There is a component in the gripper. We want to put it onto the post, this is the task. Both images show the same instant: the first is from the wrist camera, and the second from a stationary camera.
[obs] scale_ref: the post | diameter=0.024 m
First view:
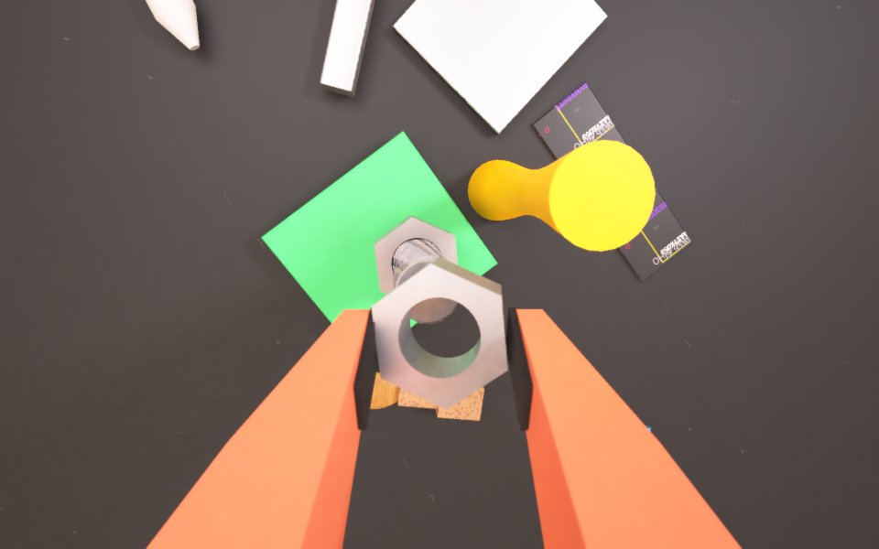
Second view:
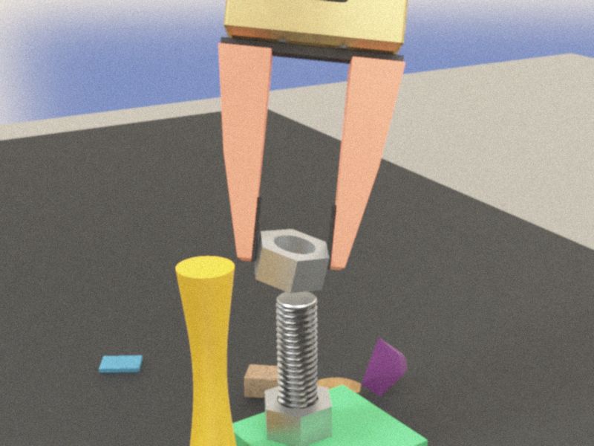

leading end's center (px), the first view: [446, 322]
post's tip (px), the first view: [428, 292]
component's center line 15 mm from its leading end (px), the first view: [441, 333]
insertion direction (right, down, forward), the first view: [-0.10, -0.17, 0.98]
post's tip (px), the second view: [296, 298]
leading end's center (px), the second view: [287, 276]
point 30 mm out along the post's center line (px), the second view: [295, 249]
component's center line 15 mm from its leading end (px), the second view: [292, 253]
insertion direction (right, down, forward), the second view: [0.01, 0.94, 0.34]
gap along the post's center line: 10.0 mm
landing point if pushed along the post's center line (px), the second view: [287, 292]
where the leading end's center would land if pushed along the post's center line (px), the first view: [443, 314]
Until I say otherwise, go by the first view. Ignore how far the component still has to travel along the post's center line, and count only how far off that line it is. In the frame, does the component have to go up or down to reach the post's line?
It has to go up in the frame.
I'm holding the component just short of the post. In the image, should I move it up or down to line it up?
up
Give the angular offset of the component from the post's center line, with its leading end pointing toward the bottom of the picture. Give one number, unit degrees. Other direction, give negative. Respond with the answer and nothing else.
2
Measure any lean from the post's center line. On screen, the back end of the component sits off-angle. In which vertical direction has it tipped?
Up
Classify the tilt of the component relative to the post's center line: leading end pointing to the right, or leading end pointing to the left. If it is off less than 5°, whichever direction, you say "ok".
right
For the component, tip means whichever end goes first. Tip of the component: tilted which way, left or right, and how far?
13° to the right
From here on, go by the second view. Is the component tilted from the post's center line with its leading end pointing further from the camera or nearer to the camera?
further
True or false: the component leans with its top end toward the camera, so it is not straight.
True
